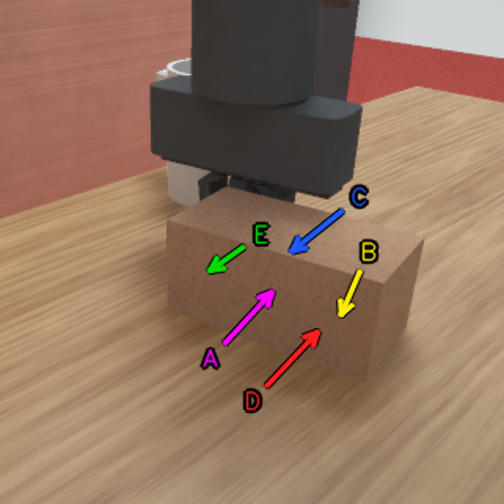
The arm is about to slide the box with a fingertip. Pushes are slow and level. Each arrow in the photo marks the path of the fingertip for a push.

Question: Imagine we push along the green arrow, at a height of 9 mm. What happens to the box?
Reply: It slides, and turns counterclockwise by about 25° (seen from above).

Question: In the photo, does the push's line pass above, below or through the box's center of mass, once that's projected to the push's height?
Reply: Above it

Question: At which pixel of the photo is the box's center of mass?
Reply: (289, 274)

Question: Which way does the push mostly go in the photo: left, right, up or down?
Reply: left

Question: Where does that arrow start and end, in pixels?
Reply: From (243, 247) to (210, 270)
